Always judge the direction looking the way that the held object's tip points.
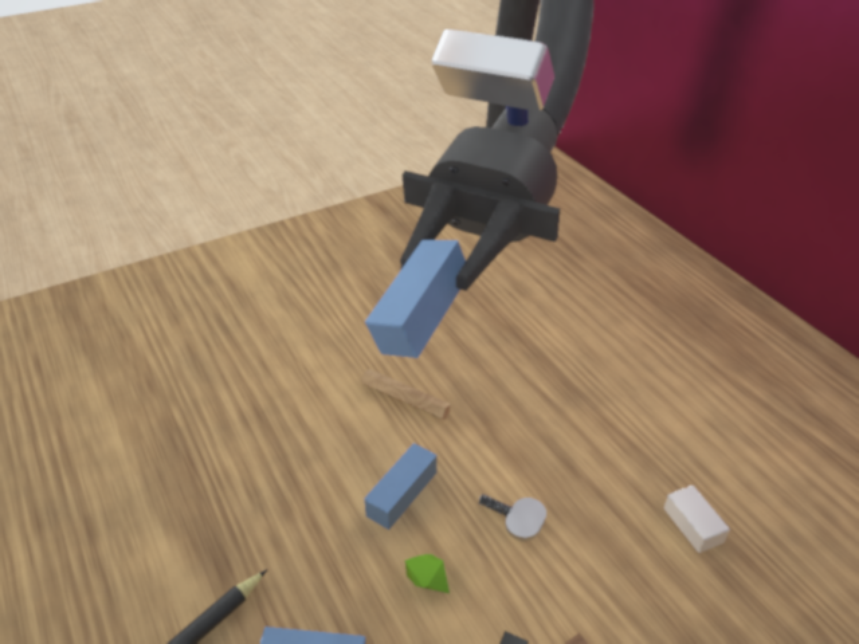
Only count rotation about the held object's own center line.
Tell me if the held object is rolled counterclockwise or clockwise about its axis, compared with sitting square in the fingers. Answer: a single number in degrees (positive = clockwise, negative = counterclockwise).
18
